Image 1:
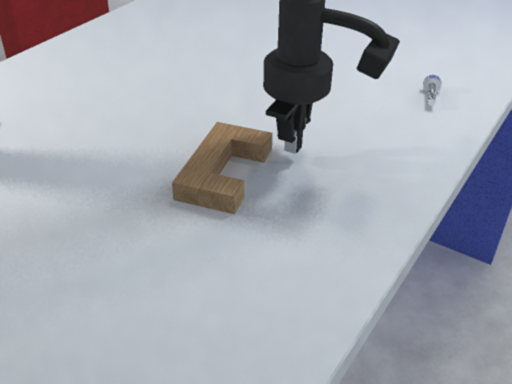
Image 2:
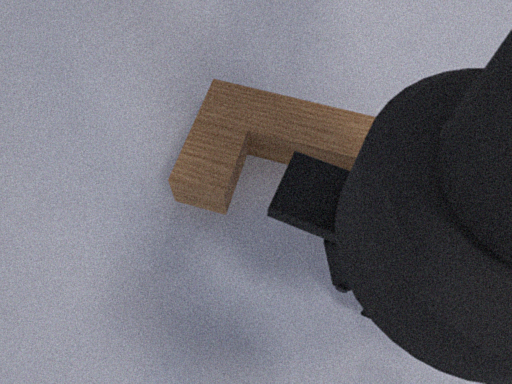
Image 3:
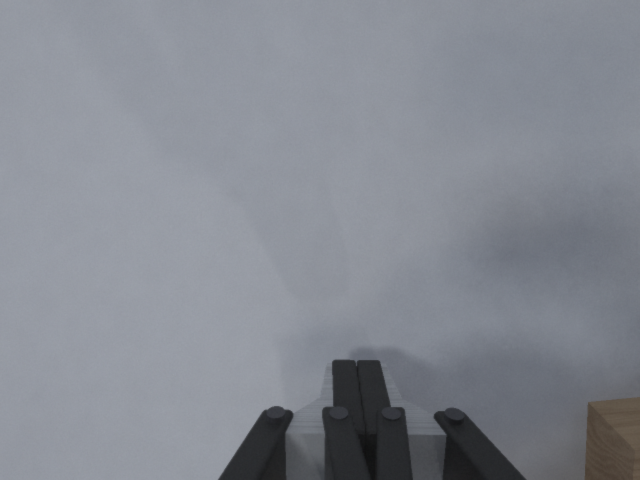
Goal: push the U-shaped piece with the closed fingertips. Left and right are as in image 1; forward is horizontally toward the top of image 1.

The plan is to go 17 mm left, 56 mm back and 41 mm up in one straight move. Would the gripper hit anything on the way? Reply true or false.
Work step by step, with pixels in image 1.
Path of the gripper's tip: (293, 148) to (281, 146)
Height above the table: 17 mm to 58 mm
Nothing is in the way.
Answer: false
